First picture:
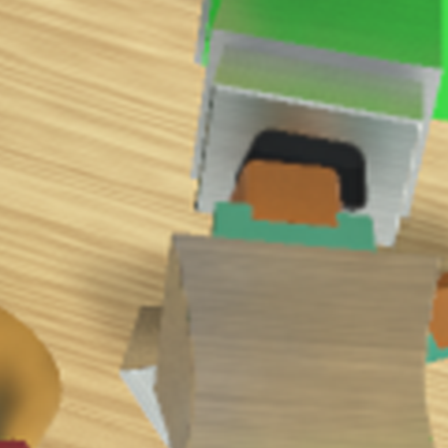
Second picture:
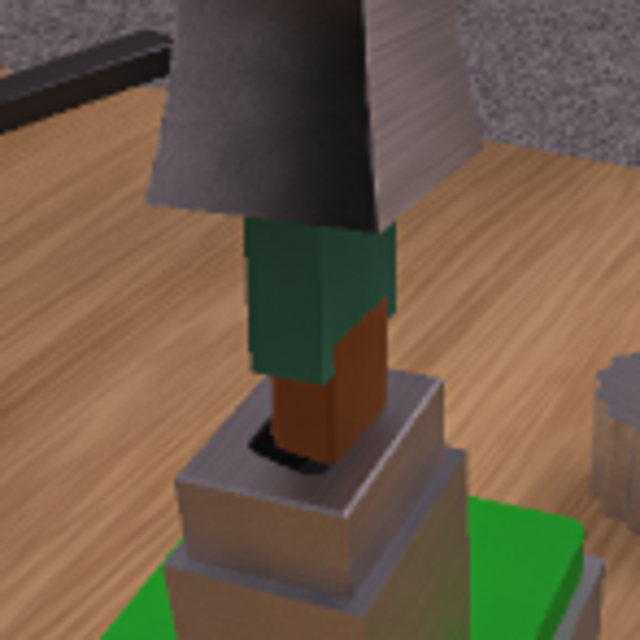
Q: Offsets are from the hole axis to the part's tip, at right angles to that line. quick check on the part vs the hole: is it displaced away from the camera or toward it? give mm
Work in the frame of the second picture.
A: toward the camera, 2.7 mm

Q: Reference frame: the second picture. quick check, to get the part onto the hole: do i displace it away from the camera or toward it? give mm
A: away from the camera, 2.7 mm

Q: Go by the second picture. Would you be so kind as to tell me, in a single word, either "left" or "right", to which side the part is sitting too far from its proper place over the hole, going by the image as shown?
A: right

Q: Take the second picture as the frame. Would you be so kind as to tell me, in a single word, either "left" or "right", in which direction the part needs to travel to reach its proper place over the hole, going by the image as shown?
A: left

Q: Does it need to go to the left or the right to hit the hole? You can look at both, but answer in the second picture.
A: left

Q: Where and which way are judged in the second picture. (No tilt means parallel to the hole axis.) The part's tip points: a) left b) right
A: a

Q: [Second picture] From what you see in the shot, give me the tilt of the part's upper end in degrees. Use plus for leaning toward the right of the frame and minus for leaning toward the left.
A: 3.5°

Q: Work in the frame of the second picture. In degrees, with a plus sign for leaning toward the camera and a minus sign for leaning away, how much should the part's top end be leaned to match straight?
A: +6.4°

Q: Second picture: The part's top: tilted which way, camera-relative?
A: Away from the camera.

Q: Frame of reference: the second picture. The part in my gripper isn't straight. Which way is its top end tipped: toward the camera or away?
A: Away from the camera.
